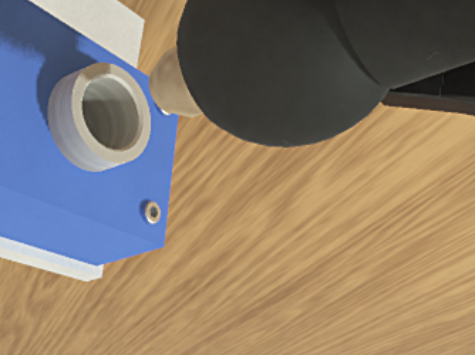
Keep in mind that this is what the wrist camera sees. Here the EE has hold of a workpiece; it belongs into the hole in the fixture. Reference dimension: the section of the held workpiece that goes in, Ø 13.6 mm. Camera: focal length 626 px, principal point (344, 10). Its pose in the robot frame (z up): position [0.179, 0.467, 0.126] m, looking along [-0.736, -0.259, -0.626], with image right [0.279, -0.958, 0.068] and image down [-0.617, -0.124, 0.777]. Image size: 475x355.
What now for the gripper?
It's lined up and straight, so slide it straight in.
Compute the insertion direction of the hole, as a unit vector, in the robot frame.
[-0.71, 0.70, 0.00]
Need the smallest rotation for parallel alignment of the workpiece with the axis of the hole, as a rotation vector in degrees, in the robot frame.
[0, 0, 0]
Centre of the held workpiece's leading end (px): (165, 89)
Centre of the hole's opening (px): (113, 111)
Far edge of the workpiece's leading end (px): (179, 83)
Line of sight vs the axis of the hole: 48 deg
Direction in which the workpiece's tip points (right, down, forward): [-0.87, 0.35, 0.34]
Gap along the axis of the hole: 13.1 mm
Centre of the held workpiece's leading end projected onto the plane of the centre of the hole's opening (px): (114, 109)
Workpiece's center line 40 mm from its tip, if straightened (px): (348, 16)
